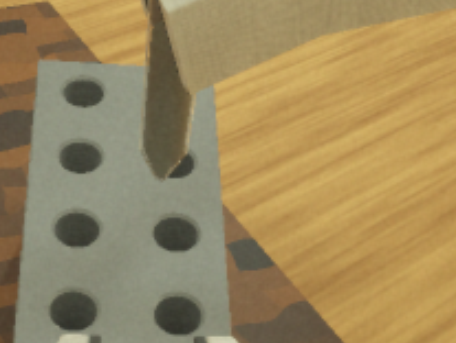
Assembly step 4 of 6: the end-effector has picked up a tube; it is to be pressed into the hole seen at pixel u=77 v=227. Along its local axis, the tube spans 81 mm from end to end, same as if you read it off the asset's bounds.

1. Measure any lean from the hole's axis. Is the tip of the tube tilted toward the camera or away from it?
away
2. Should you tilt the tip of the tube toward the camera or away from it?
toward
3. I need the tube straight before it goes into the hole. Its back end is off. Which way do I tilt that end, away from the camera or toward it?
Away from the camera.
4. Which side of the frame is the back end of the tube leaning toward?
Left
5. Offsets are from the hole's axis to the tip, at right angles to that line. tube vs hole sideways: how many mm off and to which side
22 mm, right
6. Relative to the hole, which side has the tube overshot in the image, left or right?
Right
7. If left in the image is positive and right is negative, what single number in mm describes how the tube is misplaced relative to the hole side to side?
-22 mm
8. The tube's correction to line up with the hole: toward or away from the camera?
Away
